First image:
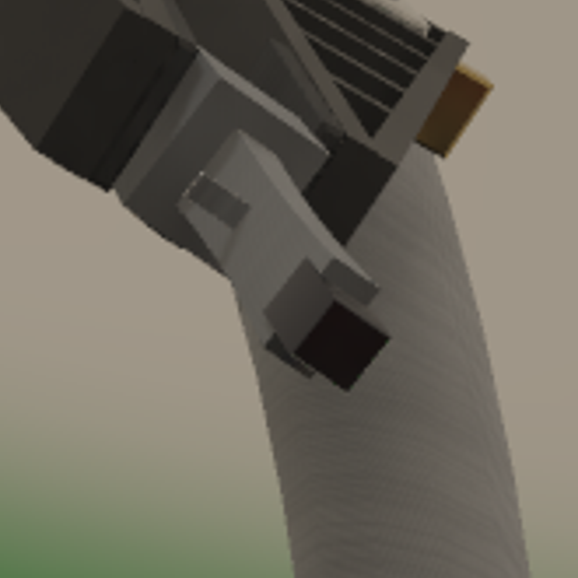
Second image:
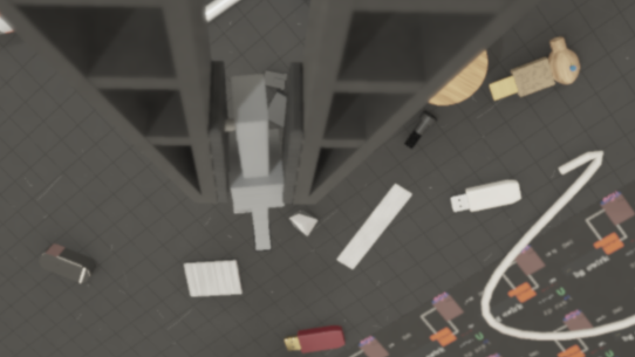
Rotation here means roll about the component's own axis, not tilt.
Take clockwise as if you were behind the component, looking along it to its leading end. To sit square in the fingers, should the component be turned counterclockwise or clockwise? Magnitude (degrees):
5.1° clockwise
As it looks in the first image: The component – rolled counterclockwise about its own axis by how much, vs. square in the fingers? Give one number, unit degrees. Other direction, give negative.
-5.1
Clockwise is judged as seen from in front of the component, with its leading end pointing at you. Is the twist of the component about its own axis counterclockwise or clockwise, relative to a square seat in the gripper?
clockwise
